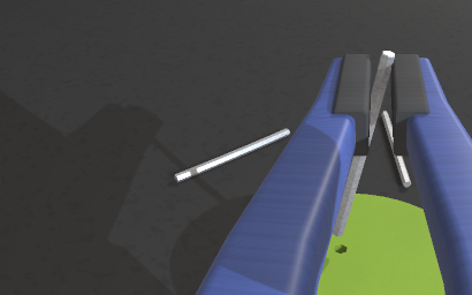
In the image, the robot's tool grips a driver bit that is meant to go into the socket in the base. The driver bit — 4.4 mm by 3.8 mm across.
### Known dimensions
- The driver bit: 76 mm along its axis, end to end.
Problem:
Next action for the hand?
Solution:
Tilt the driver bit's top 11° left and 4° farther from the camera, pivoting on its tip. Shift the driver bit 1.1 mm right and 2.4 mm closer to the camera. Then slide it straight in.
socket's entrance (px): [340, 249]
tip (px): [337, 233]
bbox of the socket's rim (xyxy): [334, 244, 346, 253]
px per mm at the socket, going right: 2.7
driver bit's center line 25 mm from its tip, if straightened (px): [337, 180]
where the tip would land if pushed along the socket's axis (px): [337, 244]
